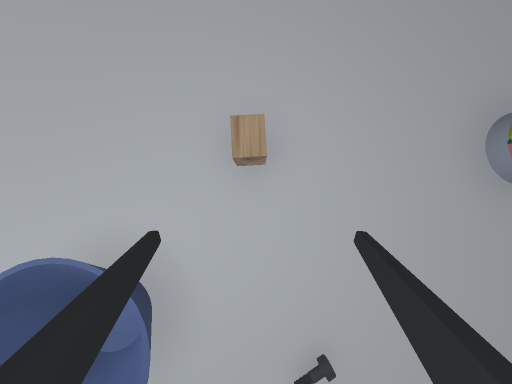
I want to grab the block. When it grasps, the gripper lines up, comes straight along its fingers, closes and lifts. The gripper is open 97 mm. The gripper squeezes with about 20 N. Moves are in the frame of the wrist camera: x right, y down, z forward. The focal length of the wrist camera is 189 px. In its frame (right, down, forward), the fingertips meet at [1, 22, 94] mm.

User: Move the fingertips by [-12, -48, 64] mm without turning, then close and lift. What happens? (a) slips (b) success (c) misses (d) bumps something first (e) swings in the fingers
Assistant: b

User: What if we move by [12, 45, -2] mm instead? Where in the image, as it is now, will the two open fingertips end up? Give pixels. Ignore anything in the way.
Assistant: [182, 329] and [382, 330]

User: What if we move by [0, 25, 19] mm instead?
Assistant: [175, 270] and [338, 271]

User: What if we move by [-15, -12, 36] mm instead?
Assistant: [165, 206] and [306, 206]
